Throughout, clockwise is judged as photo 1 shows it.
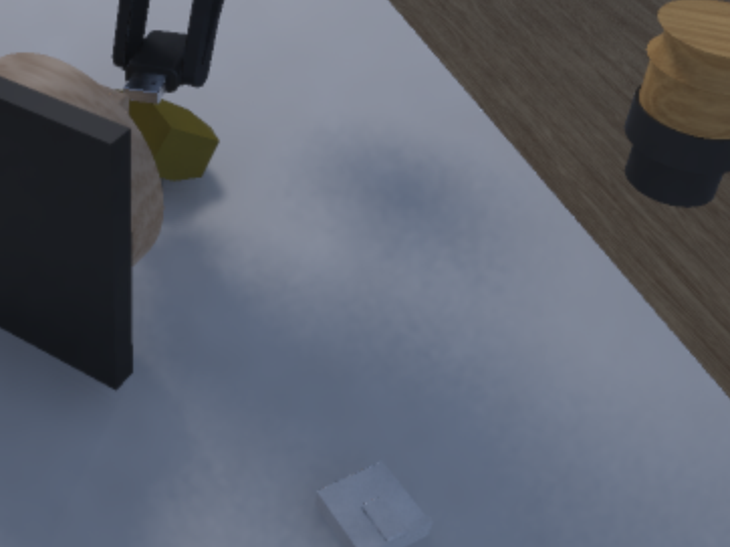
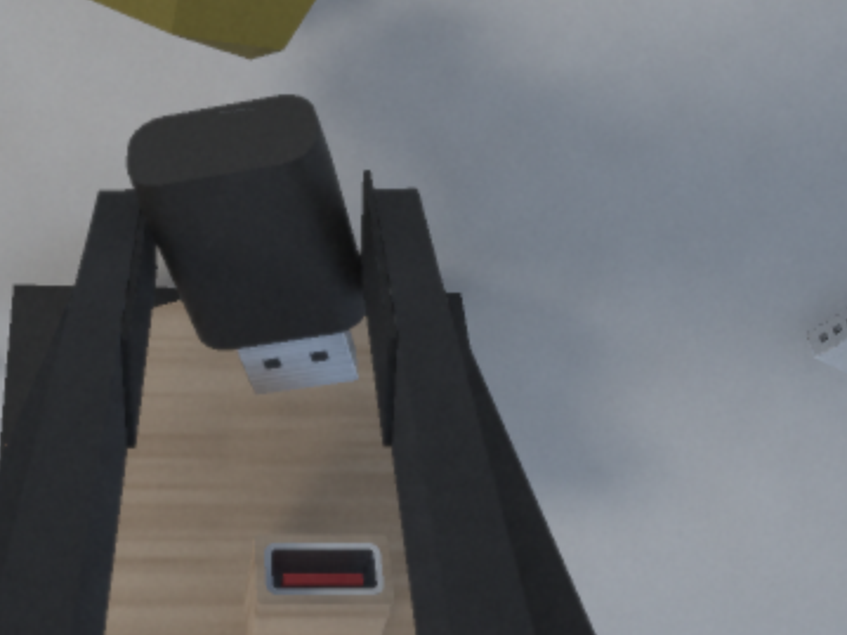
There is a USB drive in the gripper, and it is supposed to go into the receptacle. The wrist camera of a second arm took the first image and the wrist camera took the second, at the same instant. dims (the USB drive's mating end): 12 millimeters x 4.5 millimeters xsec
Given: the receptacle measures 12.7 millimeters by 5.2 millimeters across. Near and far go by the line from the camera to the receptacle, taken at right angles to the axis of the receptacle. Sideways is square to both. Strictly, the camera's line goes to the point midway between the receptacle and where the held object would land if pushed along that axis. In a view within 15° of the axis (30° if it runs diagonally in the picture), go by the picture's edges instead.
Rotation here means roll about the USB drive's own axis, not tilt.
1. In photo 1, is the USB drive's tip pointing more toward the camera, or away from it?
toward
